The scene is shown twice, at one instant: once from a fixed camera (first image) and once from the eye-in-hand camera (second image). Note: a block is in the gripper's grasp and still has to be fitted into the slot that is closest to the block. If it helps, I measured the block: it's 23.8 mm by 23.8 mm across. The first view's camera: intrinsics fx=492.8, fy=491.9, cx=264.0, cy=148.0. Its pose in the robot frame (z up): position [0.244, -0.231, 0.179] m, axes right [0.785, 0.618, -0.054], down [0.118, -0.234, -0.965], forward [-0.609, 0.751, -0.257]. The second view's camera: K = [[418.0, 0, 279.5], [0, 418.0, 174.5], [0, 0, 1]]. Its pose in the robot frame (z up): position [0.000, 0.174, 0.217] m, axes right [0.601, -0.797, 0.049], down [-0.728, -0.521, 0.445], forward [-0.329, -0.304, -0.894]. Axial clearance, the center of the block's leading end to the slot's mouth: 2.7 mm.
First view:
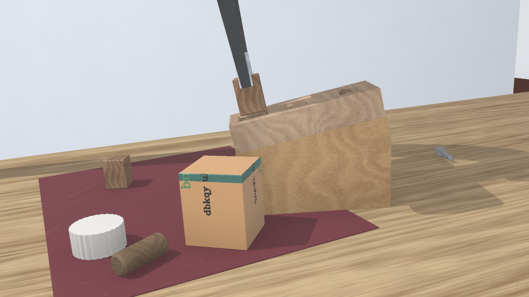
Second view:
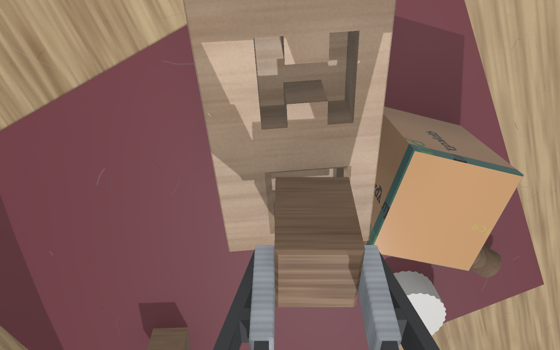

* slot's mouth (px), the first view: (252, 115)
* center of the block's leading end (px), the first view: (253, 112)
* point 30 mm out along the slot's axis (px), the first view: (244, 84)
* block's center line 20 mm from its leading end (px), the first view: (249, 91)
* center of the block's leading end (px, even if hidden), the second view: (310, 203)
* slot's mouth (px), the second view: (308, 201)
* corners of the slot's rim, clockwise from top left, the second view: (271, 176), (345, 171), (342, 224), (275, 229)
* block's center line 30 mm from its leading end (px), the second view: (316, 271)
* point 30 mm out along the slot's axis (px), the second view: (320, 269)
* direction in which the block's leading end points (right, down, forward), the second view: [0.00, -0.59, 0.81]
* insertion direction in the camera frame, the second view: [-0.06, -0.61, 0.79]
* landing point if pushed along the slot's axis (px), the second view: (309, 198)
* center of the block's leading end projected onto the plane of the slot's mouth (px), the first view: (254, 114)
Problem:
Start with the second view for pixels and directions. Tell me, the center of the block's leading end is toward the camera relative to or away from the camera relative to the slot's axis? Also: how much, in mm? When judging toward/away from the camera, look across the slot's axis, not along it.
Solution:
toward, 2 mm
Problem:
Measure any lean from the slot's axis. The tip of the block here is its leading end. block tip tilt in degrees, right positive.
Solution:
3.1
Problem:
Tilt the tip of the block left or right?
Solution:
Left
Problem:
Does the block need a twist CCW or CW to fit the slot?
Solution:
It needs a 2.9° twist CCW.
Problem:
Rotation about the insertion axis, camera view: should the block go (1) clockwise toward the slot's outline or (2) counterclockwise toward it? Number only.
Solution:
2
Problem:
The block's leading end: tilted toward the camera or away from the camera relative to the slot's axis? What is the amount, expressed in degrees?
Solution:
away, 2.1 deg
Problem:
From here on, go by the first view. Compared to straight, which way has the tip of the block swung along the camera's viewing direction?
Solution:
Toward the camera
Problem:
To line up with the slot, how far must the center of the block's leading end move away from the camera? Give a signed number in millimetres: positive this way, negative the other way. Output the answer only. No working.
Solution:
0
